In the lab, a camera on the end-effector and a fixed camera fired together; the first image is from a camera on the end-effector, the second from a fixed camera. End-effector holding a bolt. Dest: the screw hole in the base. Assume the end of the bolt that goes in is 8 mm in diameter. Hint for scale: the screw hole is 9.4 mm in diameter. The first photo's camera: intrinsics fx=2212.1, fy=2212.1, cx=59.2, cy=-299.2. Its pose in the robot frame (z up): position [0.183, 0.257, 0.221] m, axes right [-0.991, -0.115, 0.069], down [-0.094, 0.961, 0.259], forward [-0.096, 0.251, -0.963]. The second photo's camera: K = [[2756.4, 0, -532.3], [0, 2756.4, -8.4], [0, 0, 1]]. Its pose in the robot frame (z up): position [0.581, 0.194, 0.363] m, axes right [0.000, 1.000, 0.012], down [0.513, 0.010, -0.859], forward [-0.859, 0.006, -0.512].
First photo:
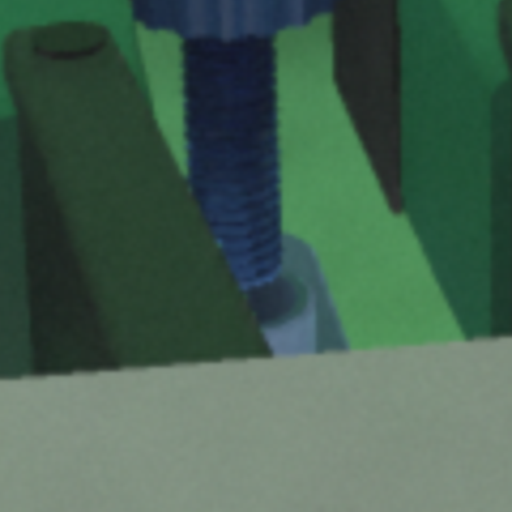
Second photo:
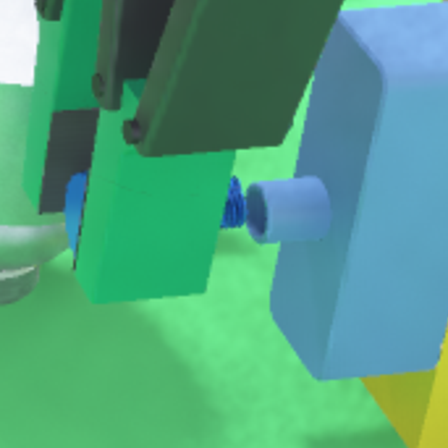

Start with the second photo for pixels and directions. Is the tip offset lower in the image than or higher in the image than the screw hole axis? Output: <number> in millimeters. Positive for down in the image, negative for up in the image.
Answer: -1.4
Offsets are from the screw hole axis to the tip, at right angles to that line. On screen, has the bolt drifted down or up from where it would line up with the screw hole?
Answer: Up
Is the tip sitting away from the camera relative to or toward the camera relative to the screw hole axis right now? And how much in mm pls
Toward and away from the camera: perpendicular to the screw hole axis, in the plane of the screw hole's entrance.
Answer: Toward, 2.0 mm
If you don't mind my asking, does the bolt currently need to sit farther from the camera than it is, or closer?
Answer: farther
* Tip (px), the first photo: [236, 266]
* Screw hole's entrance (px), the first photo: [242, 295]
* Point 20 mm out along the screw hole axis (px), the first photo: [234, 79]
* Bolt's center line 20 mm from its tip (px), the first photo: [228, 44]
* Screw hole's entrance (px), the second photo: [255, 213]
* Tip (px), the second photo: [238, 207]
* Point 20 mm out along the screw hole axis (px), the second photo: [158, 222]
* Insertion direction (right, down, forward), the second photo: [0.99, -0.08, 0.15]
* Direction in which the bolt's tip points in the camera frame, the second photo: [0.99, -0.08, 0.15]
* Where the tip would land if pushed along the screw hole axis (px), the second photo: [259, 205]
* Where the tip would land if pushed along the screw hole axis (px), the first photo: [238, 311]
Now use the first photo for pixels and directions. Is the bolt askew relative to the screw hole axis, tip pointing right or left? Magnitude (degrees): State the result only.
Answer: 0 deg
